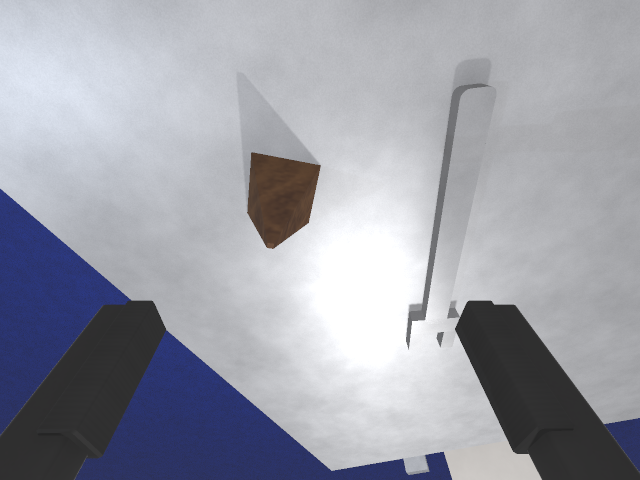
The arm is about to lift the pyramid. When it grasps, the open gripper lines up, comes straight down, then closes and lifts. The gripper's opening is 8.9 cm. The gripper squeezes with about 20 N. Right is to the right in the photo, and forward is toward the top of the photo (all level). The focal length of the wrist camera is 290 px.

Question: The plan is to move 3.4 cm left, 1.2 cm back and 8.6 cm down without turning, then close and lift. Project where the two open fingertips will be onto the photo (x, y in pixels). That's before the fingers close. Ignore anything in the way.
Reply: (174, 208) and (333, 209)

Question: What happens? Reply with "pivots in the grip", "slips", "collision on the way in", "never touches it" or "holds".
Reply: holds

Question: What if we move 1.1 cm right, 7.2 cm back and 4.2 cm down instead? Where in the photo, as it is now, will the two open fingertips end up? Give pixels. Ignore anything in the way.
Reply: (254, 343) and (413, 342)

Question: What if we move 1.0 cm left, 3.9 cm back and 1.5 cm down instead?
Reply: (181, 350) and (394, 349)
